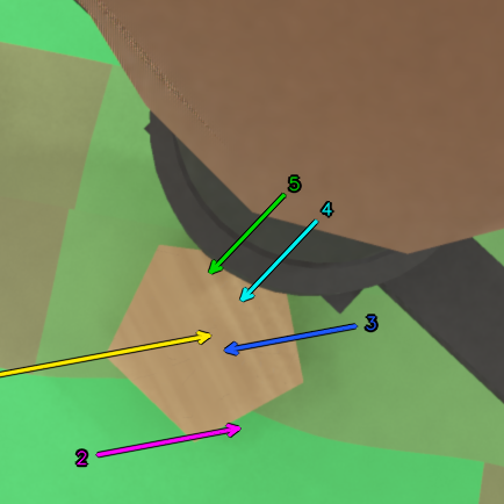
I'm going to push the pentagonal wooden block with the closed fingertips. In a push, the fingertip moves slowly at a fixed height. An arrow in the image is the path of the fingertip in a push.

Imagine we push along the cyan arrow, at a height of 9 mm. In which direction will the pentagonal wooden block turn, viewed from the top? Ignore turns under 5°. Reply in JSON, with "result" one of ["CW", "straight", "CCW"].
{"result": "straight"}
